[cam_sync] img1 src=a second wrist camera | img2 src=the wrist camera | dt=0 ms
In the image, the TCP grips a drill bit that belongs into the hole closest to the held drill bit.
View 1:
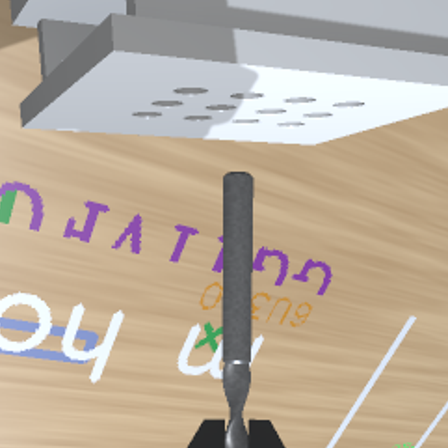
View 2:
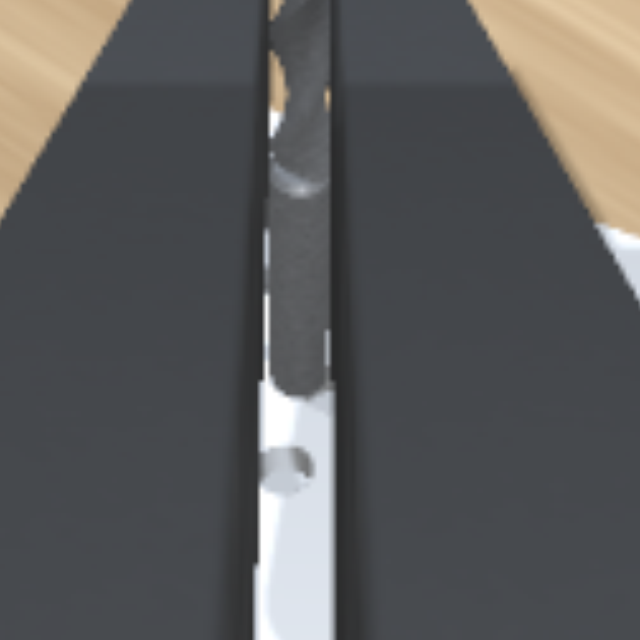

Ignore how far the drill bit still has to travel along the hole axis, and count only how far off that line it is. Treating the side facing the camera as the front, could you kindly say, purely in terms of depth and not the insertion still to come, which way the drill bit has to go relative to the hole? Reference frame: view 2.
Toward the front

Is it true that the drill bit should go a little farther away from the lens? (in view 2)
No

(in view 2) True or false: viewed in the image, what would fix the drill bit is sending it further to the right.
False

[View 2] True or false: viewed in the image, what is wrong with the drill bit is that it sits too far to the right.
True

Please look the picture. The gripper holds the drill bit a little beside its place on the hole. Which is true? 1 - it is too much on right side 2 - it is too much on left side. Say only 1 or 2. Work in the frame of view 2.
1

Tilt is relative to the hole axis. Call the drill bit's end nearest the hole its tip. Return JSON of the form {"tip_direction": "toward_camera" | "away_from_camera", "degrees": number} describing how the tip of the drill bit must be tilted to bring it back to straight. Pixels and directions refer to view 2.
{"tip_direction": "toward_camera", "degrees": 7}

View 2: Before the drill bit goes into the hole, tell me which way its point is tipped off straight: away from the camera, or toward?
Away

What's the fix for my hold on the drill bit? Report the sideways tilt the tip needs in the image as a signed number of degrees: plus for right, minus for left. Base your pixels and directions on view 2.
2°
